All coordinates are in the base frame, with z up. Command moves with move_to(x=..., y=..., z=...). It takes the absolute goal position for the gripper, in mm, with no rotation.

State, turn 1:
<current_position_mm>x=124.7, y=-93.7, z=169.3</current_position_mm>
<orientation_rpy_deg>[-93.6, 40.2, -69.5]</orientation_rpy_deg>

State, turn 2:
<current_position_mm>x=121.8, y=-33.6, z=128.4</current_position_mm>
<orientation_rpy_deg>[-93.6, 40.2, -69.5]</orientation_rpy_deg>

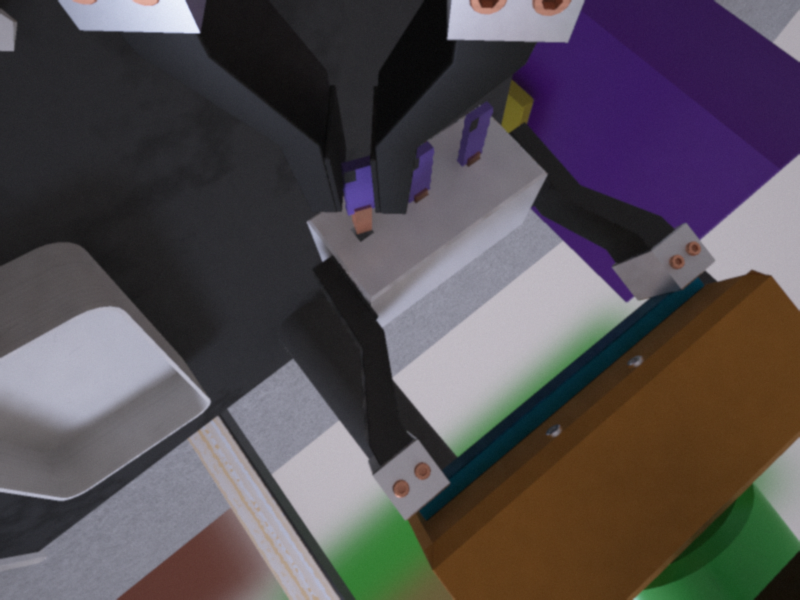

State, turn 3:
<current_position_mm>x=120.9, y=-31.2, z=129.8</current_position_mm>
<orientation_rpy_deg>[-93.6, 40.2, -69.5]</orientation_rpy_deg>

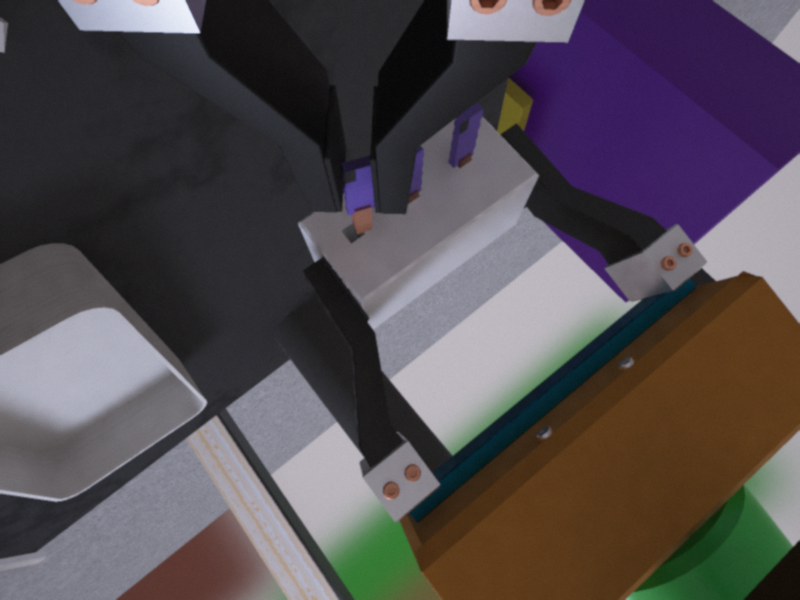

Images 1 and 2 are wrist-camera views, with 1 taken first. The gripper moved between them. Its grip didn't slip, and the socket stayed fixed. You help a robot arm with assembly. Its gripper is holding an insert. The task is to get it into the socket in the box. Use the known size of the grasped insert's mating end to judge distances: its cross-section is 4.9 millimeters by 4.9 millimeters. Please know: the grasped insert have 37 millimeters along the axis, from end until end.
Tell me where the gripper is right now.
x=120.9, y=-31.2, z=129.8
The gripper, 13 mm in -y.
move_to(x=120.9, y=-44.2, z=129.8)
